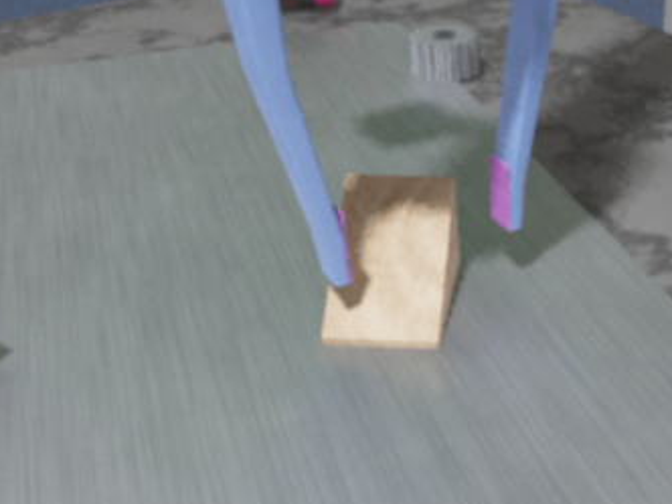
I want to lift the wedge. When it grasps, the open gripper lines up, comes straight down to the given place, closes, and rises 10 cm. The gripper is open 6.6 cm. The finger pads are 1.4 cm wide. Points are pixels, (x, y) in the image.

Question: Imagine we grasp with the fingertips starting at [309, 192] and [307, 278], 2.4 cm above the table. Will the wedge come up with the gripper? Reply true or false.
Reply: false
